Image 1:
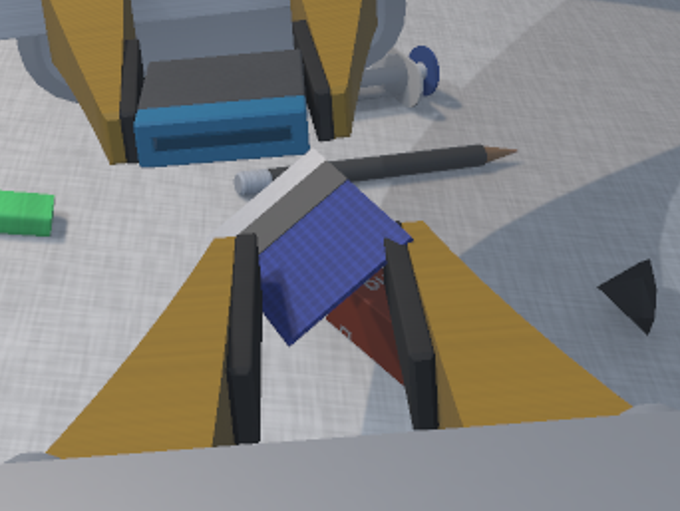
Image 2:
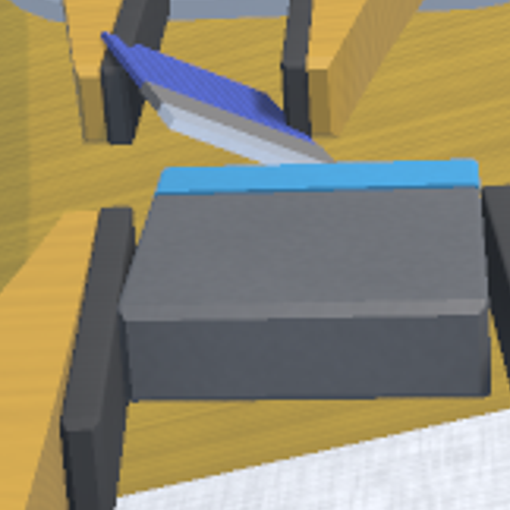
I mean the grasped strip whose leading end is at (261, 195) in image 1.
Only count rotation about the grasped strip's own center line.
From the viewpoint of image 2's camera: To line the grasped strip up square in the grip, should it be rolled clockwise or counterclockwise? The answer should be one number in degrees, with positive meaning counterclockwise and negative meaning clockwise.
+29
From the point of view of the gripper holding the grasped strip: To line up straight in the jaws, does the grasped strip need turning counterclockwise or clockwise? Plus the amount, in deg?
Clockwise, 29°
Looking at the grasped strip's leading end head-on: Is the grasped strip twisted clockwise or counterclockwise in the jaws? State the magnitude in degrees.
Clockwise, 29°
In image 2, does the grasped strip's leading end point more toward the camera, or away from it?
Toward
